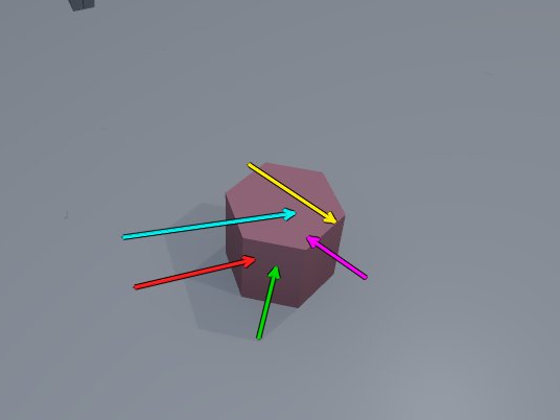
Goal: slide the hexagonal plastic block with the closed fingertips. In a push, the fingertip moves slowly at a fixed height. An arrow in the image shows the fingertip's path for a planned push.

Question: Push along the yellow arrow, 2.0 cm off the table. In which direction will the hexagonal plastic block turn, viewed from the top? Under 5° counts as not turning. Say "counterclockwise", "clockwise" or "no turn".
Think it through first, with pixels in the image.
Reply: The push goes from (249, 164) to (334, 221).
In the image, it goes mostly right.
The center of mass is at (281, 234).
The push's line passes above the center of mass.
Pushing right, above the center of mass, turns it clockwise.
Answer: clockwise
